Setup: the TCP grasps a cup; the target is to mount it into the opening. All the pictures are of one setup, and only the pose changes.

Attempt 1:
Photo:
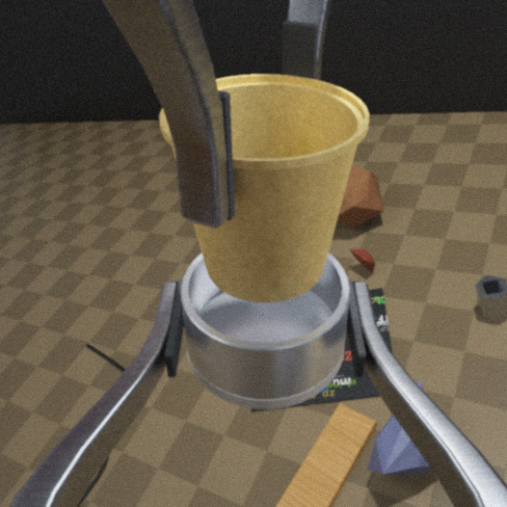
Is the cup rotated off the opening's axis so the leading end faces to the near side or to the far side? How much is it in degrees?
0 degrees

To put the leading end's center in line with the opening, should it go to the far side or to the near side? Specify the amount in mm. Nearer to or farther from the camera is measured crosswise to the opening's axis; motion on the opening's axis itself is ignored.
0 mm
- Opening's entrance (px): (265, 282)
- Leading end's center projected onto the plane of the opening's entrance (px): (265, 282)

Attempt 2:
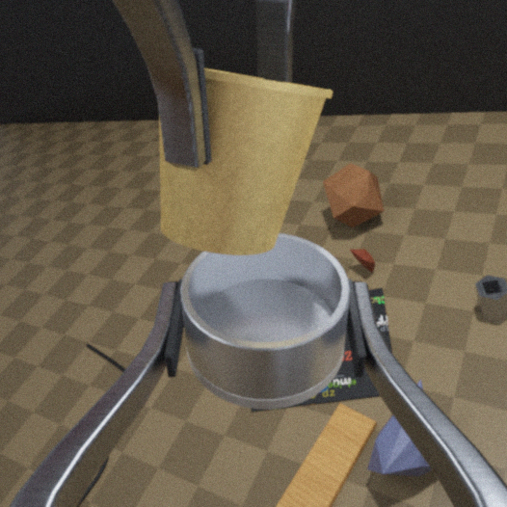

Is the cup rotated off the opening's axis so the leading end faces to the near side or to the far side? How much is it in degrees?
Near side, 20 degrees

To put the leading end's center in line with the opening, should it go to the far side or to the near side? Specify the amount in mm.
Near side, 8 mm
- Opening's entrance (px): (265, 282)
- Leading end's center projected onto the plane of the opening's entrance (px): (220, 266)

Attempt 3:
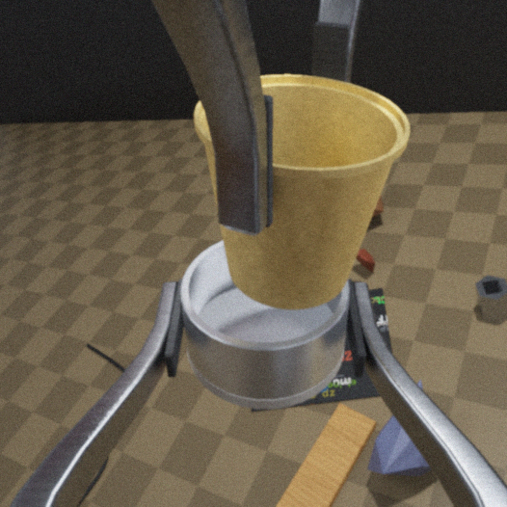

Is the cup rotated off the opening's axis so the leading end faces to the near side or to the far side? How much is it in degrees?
Far side, 1 degree

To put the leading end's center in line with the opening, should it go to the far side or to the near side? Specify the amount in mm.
Far side, 3 mm
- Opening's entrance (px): (265, 282)
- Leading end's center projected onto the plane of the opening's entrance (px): (287, 289)

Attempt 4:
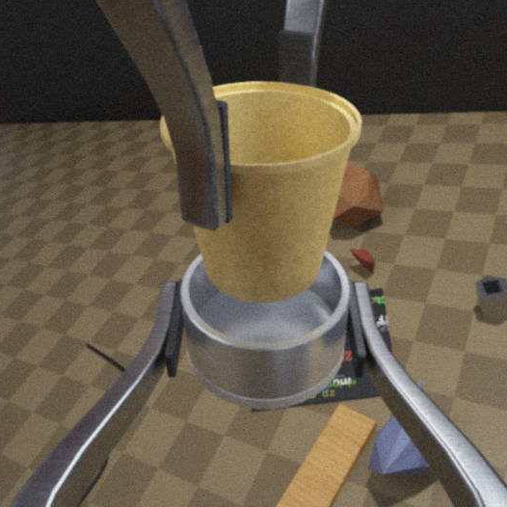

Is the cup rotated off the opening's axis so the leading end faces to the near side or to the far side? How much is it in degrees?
0 degrees

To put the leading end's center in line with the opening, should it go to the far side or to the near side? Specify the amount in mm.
Near side, 3 mm
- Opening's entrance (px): (265, 282)
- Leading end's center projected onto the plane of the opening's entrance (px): (263, 274)

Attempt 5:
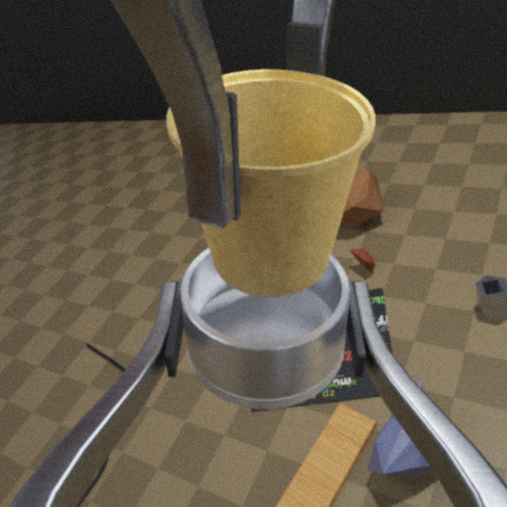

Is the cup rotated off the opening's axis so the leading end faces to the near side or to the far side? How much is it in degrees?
Far side, 4 degrees

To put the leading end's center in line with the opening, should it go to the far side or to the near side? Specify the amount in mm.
Near side, 3 mm
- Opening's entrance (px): (265, 282)
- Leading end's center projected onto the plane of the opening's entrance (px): (270, 274)

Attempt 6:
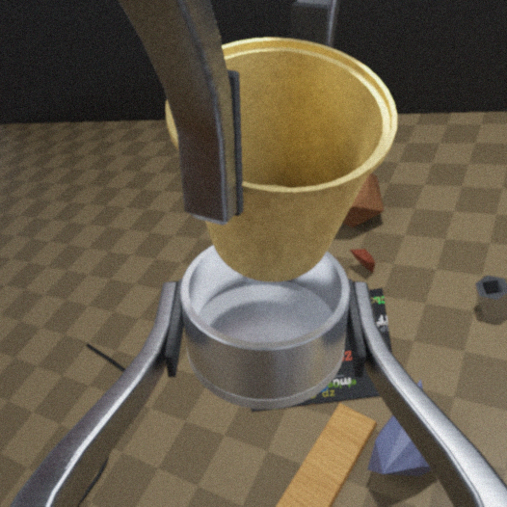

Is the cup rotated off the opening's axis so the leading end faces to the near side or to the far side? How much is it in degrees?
Far side, 17 degrees

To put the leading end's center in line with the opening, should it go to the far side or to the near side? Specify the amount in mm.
Near side, 3 mm
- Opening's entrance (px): (265, 282)
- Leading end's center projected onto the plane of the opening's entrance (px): (270, 275)

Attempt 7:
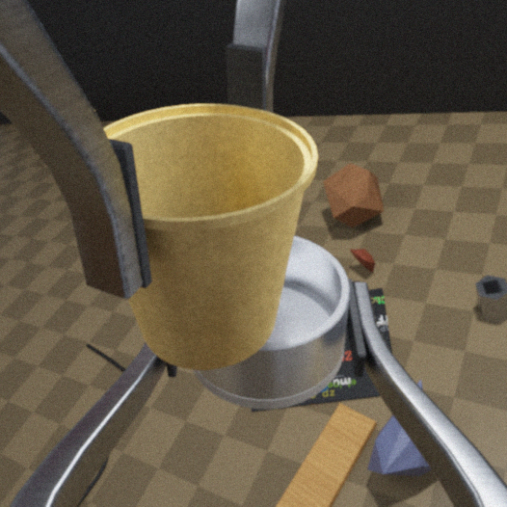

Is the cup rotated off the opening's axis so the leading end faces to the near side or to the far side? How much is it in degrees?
0 degrees

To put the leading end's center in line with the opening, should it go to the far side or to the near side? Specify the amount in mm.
Far side, 20 mm
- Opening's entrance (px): (265, 282)
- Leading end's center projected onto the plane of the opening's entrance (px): (211, 338)

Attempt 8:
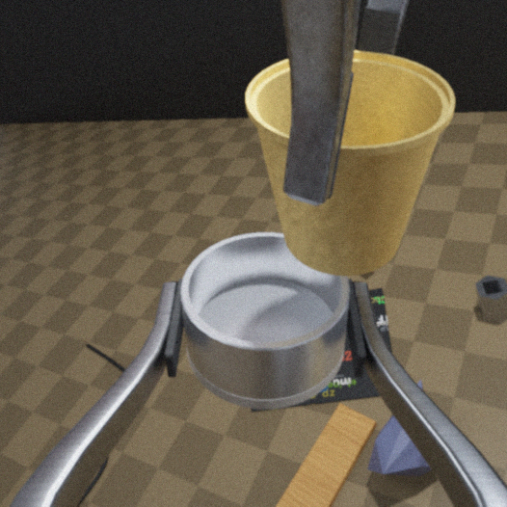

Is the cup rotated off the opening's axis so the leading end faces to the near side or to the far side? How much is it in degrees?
Far side, 6 degrees

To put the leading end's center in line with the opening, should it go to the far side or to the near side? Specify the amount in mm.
Near side, 10 mm
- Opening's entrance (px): (265, 282)
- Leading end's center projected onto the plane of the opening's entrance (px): (338, 264)
